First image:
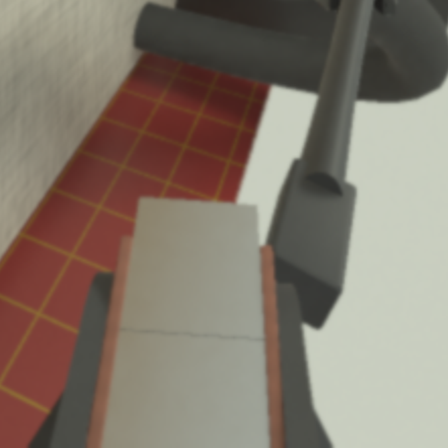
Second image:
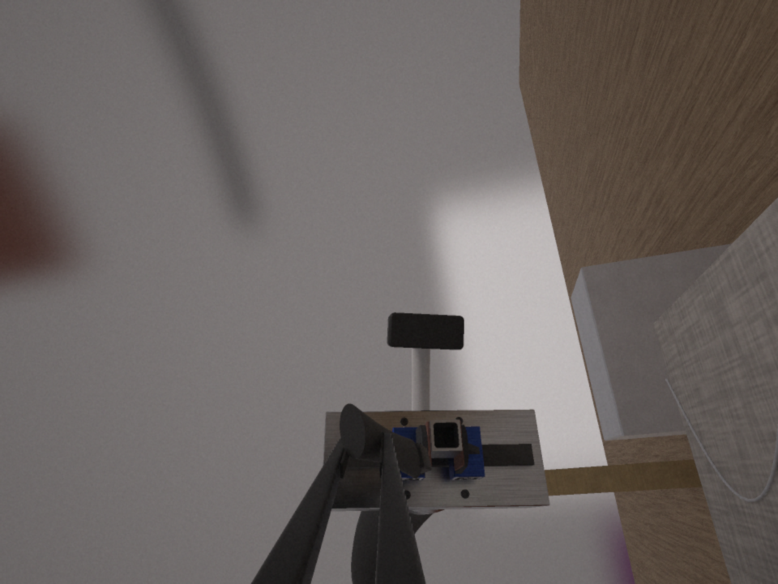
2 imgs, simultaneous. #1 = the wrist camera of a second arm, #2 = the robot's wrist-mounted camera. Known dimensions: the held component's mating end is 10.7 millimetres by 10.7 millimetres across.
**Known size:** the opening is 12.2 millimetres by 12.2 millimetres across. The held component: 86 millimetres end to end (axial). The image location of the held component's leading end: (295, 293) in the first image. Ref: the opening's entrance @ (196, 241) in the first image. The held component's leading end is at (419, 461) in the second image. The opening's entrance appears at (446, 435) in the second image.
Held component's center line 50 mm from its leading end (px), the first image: (345, 55)
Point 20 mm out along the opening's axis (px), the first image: (202, 114)
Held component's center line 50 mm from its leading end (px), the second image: (387, 446)
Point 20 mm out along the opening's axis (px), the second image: (452, 427)
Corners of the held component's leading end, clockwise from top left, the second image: (406, 453), (426, 447), (431, 470), (411, 475)
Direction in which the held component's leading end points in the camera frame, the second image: [0.30, 0.43, 0.85]
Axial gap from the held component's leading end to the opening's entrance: 2.0 mm
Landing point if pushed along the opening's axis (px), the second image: (418, 462)
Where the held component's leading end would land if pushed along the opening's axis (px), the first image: (296, 309)
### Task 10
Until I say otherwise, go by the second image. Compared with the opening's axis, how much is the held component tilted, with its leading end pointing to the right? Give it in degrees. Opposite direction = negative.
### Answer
19
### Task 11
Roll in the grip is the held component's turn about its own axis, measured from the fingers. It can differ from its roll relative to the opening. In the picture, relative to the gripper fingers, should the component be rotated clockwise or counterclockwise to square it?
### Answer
It should be rotated clockwise.
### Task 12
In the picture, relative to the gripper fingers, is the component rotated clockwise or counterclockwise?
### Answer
It's rotated counterclockwise.
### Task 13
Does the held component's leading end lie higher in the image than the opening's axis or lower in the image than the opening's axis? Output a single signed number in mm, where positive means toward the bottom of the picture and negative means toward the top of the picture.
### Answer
12.5
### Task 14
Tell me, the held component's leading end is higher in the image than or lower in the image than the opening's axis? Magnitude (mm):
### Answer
Lower, 12.5 mm
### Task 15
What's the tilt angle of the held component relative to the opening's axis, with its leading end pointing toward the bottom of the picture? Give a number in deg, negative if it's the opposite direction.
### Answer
0
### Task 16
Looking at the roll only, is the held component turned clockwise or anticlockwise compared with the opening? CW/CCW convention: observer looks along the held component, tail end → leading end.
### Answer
Anticlockwise
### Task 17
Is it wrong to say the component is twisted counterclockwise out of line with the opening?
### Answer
No
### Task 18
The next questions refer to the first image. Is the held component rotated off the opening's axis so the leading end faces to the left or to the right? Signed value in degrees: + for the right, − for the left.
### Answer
-19
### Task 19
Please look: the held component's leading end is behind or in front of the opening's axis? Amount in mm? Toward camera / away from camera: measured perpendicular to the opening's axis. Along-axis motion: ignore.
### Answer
Behind, 13.4 mm
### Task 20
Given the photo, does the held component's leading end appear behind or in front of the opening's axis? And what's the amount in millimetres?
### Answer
Behind, 13.4 mm
